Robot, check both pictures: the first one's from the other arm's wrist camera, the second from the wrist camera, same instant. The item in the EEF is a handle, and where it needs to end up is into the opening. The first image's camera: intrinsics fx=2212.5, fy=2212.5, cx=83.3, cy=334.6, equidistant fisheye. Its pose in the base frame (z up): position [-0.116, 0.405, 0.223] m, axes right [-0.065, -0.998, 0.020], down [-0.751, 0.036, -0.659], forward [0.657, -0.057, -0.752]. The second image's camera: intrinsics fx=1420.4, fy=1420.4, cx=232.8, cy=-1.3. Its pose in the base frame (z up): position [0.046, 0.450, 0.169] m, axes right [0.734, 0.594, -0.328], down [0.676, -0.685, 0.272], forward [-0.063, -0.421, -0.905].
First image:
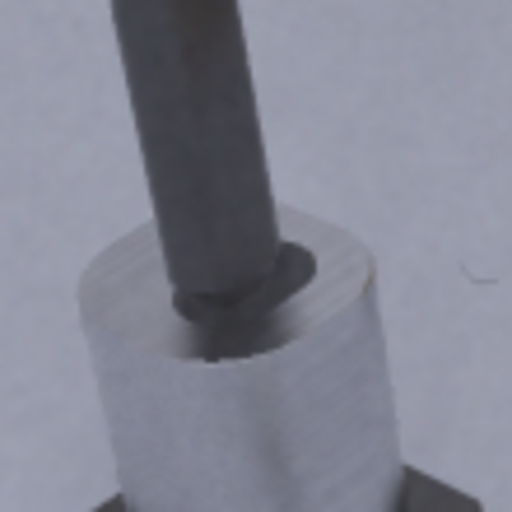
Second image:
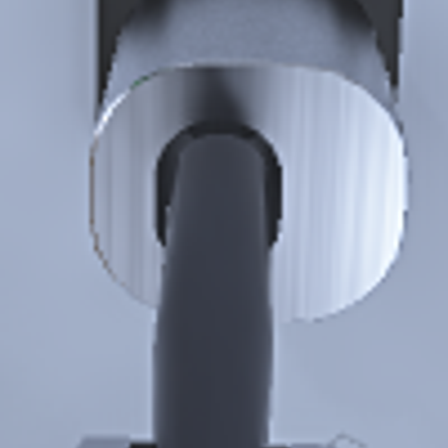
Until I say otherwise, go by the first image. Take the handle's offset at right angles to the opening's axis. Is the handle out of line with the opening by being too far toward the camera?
Yes
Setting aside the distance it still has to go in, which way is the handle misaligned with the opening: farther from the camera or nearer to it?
Nearer
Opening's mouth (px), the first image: (244, 282)
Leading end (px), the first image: (230, 289)
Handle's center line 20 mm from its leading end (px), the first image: (200, 136)
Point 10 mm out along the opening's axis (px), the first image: (230, 207)
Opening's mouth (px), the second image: (218, 199)
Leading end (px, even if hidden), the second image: (219, 181)
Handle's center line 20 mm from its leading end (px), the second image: (216, 274)
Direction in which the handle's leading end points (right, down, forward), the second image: [0.01, -0.30, 0.96]
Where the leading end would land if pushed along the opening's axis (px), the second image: (219, 181)
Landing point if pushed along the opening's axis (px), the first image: (230, 290)
